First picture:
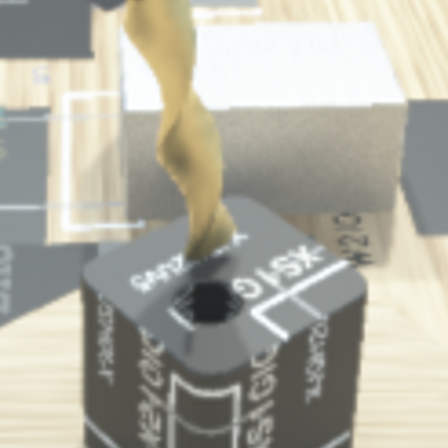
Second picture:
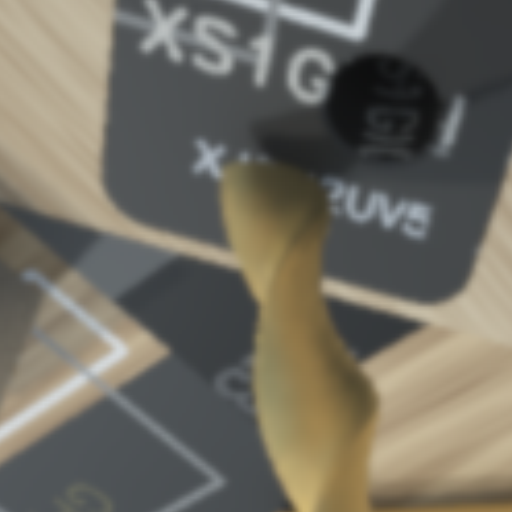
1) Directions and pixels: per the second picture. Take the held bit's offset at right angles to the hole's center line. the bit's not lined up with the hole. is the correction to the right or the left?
to the right

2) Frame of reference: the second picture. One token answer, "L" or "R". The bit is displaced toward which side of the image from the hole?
L

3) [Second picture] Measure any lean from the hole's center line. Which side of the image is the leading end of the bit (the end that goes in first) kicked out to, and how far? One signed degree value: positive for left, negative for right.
16°

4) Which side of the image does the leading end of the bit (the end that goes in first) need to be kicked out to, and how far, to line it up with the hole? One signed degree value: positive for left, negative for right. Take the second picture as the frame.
-16°

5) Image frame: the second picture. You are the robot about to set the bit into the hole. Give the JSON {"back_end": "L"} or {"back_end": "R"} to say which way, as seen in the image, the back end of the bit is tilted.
{"back_end": "R"}

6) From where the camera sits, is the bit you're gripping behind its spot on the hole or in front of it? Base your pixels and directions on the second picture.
Behind

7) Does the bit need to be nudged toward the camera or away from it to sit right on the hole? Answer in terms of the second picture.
Toward it

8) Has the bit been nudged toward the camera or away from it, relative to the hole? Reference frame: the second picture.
Away from it
